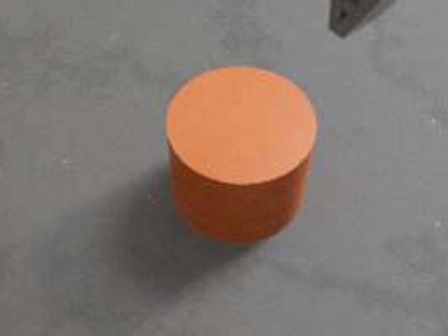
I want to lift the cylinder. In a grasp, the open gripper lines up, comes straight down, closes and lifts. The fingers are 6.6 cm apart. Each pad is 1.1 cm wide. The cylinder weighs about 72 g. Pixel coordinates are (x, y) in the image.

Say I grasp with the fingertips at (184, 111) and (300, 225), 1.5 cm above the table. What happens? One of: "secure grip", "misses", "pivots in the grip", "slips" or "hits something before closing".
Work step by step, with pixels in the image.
Way in: clear.
The fingers overlap it by 2.4 cm from their tips.
Width at the pads: 5.0 cm
Once gripped, the pads press on it head-on.
Weight: about 72 g
Center of mass: (239, 156), 0.1 cm horizontally from the middle of where it's gripped
The pads can hold that.
Answer: secure grip
